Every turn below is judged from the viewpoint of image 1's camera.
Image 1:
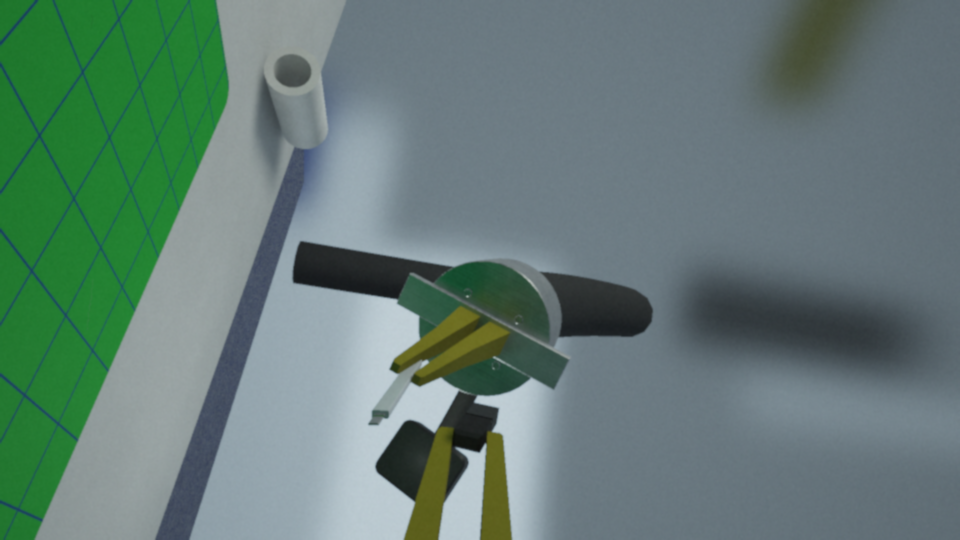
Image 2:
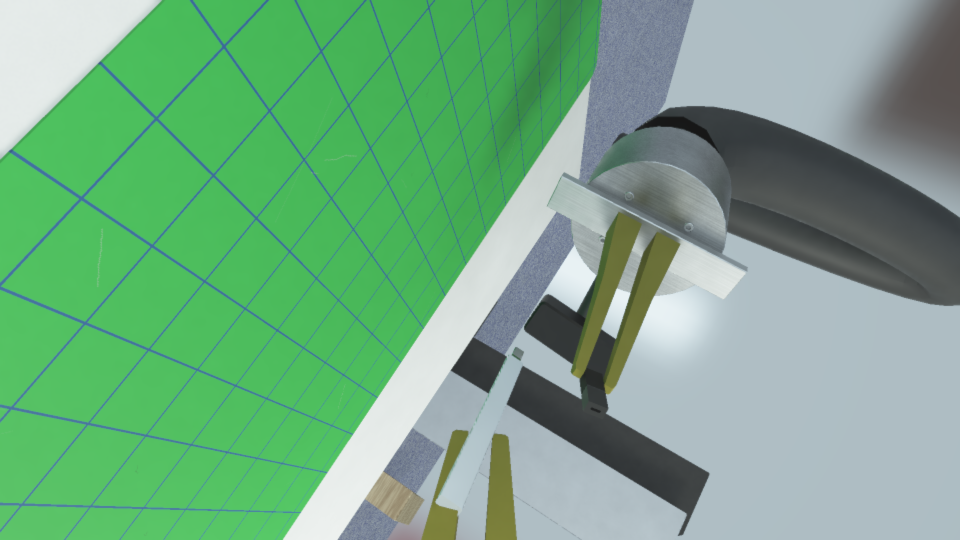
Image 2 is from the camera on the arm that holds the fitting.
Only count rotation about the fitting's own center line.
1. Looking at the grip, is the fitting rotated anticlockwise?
Yes
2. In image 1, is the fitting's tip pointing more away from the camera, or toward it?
Toward
